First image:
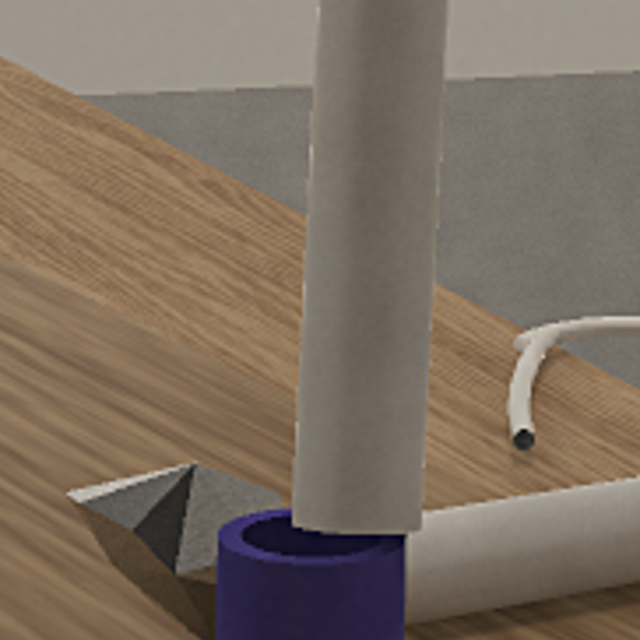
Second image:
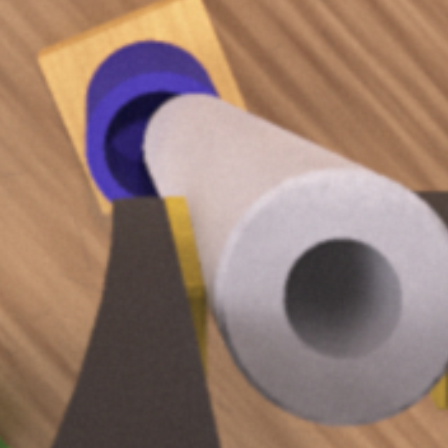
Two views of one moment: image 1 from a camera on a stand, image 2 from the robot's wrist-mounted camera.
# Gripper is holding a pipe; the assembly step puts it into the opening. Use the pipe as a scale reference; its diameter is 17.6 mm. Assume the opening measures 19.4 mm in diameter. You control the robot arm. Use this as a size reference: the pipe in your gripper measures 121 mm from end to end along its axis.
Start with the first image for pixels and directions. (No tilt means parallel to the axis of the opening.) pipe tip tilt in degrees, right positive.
-2

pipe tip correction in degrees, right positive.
2

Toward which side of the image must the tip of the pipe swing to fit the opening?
Right

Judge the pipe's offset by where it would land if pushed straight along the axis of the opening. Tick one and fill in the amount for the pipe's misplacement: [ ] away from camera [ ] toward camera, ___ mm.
Toward camera, 1 mm

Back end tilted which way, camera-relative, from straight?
Away from the camera.

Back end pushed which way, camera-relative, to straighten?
Toward the camera.

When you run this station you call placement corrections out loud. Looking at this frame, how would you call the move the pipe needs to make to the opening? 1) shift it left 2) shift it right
1

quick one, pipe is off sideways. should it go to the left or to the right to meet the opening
to the left

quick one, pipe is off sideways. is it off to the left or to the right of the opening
to the right
